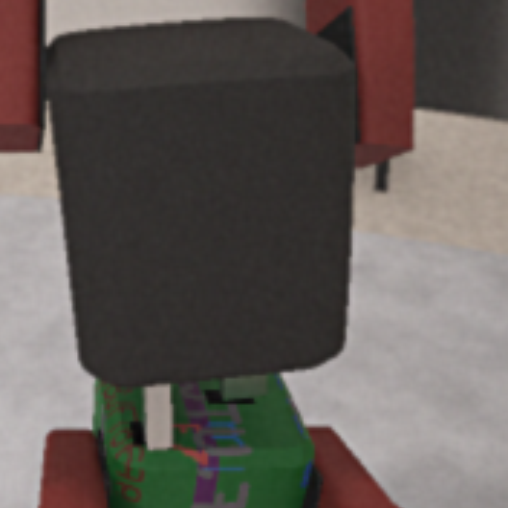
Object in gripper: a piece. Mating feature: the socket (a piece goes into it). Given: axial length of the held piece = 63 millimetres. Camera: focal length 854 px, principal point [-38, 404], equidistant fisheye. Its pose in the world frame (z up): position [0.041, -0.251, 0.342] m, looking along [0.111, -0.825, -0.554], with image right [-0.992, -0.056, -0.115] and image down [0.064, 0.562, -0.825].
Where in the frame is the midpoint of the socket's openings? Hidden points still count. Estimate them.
[189, 397]
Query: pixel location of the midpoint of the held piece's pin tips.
[201, 398]
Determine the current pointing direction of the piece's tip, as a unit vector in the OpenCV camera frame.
[0.16, 0.83, 0.54]
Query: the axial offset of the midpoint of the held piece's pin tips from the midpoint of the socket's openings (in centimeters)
0.14 cm
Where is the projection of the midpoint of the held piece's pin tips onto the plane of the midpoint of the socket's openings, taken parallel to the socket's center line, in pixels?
[201, 405]
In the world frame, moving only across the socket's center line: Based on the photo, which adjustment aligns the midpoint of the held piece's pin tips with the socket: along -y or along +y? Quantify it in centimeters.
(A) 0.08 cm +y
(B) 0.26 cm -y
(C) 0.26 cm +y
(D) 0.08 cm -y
B
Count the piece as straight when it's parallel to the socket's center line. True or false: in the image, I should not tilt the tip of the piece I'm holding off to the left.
False
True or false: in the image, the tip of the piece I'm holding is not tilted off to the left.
True
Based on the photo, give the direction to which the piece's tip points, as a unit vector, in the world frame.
[-0.05, 0.01, -1.00]
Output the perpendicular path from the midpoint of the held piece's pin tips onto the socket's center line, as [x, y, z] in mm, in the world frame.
[1.7, -2.6, 0.1]
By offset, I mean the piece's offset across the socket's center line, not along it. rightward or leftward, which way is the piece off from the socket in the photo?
rightward
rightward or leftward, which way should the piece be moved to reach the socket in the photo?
leftward
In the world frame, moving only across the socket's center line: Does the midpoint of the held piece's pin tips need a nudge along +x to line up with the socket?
yes
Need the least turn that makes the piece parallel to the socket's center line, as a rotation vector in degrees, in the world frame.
[0, -7, 0]
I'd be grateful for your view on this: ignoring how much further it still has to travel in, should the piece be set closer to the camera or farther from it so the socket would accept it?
farther
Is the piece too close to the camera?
Yes.
